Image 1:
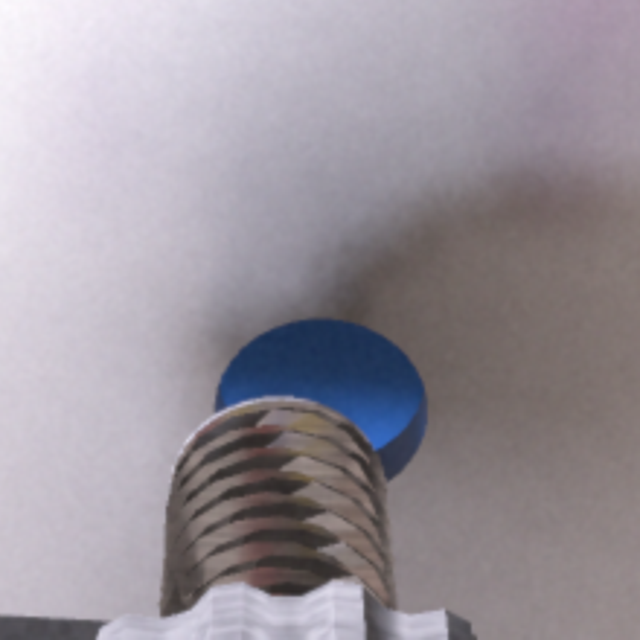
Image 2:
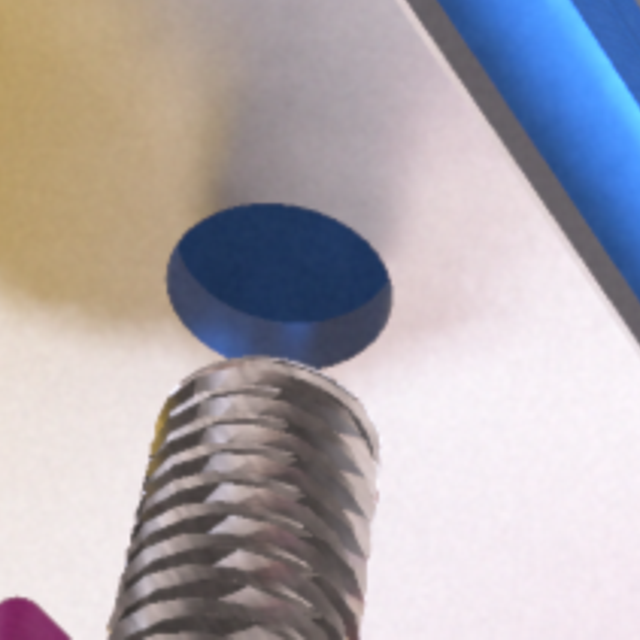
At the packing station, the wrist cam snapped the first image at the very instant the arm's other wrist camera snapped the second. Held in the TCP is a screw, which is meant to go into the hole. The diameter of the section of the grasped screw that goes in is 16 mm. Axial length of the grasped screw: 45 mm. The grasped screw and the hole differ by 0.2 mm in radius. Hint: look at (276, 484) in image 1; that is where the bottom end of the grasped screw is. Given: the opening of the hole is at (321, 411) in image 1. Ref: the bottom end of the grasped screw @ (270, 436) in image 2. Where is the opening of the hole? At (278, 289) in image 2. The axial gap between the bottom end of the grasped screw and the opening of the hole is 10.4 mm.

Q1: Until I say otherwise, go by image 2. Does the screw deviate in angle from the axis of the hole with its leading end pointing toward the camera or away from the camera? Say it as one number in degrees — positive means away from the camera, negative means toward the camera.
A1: 2
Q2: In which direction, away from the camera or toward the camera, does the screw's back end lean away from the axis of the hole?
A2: Toward
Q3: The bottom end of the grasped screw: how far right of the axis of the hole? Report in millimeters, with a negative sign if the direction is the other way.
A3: 0.9
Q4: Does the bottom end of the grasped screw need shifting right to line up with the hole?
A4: No
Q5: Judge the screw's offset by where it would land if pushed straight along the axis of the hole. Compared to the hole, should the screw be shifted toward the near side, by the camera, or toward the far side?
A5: Toward the near side, 3.2 mm.
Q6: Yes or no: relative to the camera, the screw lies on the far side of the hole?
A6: Yes
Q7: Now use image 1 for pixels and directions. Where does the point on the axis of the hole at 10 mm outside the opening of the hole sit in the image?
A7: (318, 497)
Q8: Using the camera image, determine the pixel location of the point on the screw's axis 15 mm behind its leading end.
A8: (279, 633)
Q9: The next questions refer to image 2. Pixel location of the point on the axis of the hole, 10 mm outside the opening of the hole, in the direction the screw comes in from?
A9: (262, 398)
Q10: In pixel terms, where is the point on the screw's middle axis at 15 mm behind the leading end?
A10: (237, 619)
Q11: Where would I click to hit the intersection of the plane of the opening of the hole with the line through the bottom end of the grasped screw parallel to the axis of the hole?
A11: (286, 323)
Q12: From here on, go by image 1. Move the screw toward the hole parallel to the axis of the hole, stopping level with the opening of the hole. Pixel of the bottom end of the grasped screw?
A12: (281, 396)
